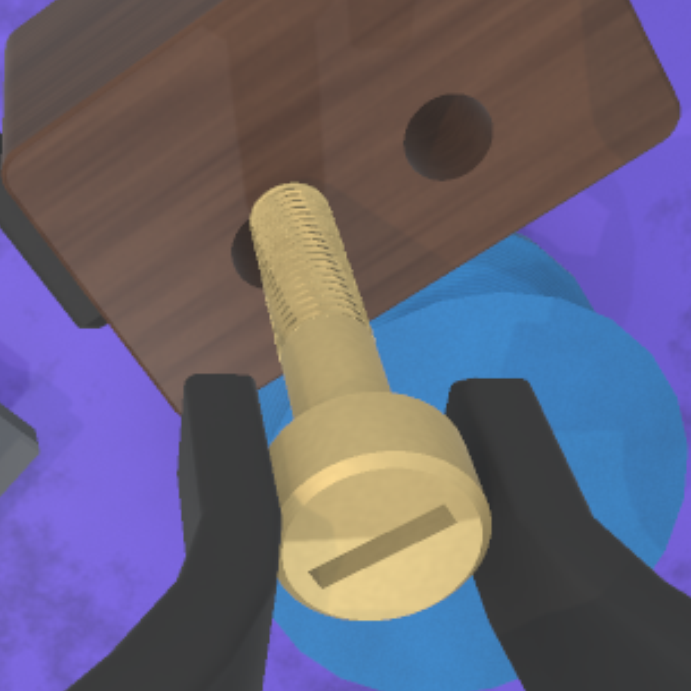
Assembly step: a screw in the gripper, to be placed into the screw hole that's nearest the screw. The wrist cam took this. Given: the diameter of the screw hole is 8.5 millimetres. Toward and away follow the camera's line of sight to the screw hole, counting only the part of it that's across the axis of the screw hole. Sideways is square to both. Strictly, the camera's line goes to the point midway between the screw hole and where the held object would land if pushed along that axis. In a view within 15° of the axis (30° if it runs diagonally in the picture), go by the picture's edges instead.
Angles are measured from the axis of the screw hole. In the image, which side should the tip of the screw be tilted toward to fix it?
Left

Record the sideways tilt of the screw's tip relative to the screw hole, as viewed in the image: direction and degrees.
Right, 4°

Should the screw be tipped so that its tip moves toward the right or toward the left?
Its tip should move toward the left.

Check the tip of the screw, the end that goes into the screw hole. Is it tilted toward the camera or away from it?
Toward the camera

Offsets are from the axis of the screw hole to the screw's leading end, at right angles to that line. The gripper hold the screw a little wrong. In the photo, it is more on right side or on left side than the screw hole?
Right side

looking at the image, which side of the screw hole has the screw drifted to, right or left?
right

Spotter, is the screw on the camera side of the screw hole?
Yes

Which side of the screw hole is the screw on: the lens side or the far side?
the lens side

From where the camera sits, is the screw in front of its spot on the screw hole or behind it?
in front
